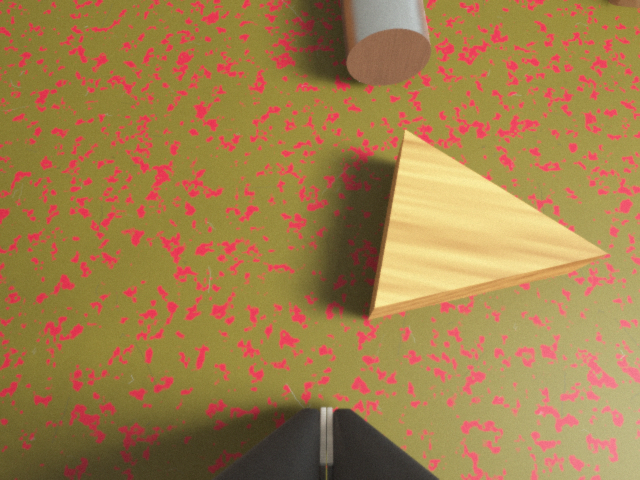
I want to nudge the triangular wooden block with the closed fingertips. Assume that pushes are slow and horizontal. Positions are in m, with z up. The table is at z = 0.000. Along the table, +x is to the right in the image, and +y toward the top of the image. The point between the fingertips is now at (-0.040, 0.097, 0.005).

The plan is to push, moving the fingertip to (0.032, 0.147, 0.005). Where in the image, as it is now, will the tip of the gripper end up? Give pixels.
(543, 263)

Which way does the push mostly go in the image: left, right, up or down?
right

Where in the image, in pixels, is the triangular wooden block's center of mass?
(452, 238)

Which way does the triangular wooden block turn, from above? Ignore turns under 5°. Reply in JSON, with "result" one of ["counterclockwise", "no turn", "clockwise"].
{"result": "counterclockwise"}

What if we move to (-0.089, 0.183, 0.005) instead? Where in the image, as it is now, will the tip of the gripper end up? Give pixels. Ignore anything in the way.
(189, 166)

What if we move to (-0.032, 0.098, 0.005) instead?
(354, 419)
